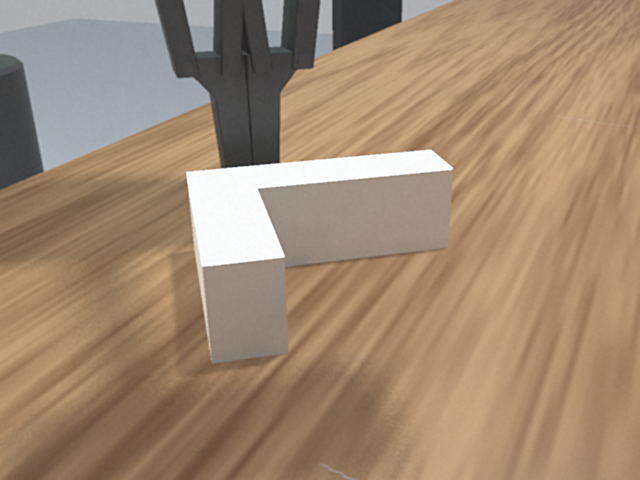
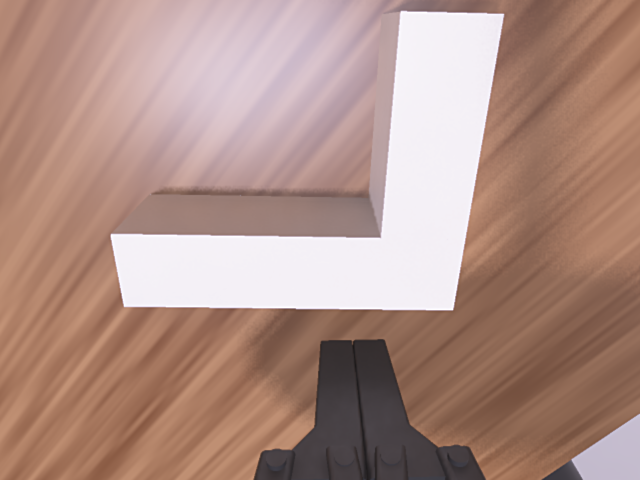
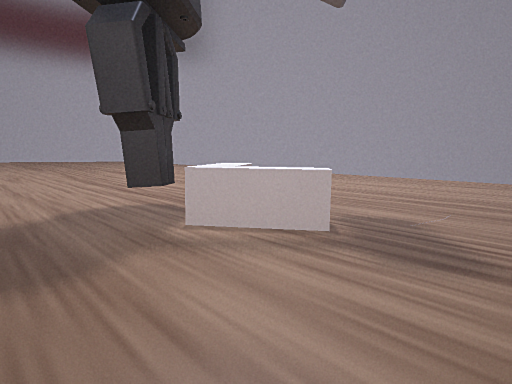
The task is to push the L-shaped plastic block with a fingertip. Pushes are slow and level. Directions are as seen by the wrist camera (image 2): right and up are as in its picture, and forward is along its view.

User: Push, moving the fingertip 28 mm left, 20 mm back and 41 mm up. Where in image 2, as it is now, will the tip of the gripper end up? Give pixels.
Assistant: (255, 231)

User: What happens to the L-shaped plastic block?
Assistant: It slides, and turns clockwise by about 25° (seen from above).
